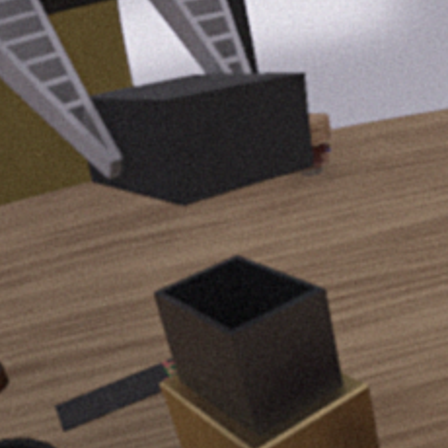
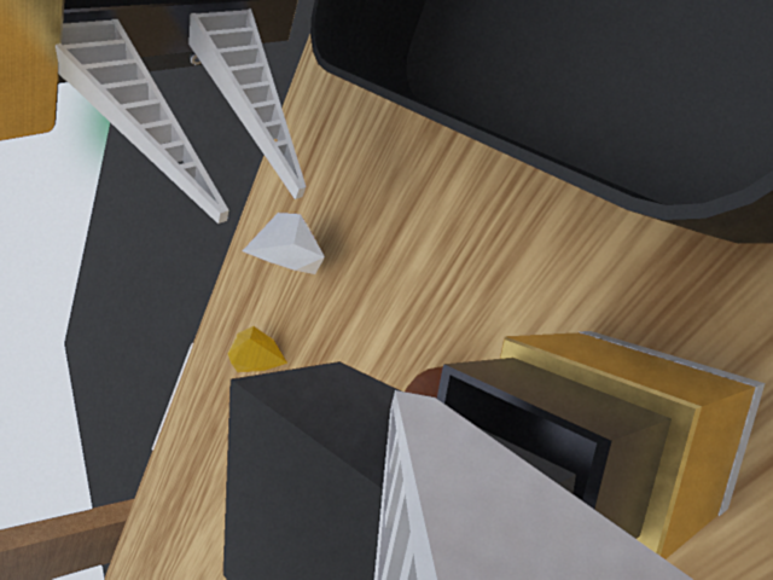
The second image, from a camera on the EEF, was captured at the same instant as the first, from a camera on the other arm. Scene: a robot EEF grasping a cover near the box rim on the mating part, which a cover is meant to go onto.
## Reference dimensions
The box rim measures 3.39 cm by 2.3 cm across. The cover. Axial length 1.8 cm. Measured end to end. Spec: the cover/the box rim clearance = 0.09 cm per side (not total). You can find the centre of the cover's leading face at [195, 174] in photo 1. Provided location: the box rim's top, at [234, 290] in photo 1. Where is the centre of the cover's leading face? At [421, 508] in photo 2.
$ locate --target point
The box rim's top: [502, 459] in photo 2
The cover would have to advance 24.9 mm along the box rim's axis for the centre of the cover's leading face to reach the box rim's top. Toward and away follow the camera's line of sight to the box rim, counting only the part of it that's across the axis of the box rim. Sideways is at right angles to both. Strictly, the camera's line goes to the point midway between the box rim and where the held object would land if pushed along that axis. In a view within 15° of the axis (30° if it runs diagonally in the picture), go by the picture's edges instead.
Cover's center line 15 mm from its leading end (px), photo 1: [185, 101]
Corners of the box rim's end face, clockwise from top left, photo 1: [152, 292], [237, 254], [326, 288], [230, 336]
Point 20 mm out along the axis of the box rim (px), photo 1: [213, 200]
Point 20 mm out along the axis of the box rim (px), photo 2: [421, 485]
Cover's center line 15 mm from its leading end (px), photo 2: [328, 550]
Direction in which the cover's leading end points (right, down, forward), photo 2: [0.76, -0.04, 0.65]
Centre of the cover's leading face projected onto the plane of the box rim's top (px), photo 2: [526, 470]
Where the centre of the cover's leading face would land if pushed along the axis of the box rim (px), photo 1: [220, 285]
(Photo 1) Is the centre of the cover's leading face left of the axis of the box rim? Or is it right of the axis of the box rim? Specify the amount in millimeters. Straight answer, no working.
Left, 3 mm
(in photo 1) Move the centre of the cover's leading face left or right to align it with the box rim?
Right
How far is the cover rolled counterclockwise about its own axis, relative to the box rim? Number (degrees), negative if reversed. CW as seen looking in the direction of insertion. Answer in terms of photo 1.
3
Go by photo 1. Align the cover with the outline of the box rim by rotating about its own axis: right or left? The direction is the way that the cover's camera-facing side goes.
Left
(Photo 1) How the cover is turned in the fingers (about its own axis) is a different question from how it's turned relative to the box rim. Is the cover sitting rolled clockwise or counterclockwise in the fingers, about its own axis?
Counterclockwise
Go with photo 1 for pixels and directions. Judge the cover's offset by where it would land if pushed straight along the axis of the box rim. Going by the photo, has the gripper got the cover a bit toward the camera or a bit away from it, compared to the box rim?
A bit away from the camera, 4 mm.
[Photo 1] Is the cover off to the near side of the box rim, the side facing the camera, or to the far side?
far
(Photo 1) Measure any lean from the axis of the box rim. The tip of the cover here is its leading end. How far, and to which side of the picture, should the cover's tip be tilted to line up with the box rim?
4° to the right
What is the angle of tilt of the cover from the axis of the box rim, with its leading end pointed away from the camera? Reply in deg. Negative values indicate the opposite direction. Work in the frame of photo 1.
-2
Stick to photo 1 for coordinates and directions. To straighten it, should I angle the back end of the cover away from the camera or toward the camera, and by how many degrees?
Toward the camera, 2 degrees
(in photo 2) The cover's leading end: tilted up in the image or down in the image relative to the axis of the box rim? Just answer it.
Up
